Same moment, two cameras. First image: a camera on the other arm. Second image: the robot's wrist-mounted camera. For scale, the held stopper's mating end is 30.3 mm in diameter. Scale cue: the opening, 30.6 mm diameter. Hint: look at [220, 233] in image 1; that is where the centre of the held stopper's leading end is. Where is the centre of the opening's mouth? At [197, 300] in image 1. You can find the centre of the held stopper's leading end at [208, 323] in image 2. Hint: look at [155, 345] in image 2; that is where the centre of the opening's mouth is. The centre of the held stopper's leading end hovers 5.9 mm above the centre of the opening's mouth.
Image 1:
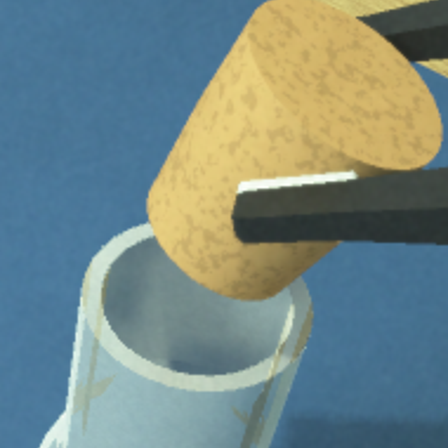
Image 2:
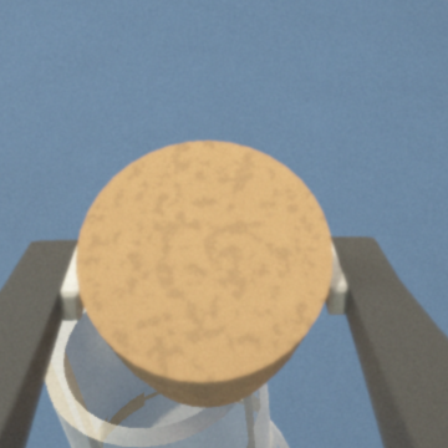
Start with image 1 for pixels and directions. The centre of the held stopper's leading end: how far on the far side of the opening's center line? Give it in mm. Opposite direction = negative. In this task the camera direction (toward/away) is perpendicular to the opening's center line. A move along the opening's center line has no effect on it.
10
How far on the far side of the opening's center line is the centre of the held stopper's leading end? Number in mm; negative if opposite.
10
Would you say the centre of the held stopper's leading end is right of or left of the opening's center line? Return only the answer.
Right
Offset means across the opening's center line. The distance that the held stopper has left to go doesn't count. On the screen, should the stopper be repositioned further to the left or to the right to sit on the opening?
It should be repositioned further to the left.
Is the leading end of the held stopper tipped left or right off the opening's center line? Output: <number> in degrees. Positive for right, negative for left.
-21
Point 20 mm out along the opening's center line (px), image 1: [219, 207]
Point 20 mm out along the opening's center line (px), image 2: [136, 267]
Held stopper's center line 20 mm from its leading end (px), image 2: [207, 284]
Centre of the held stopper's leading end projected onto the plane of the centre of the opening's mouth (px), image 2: [212, 345]
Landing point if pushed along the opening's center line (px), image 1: [214, 259]
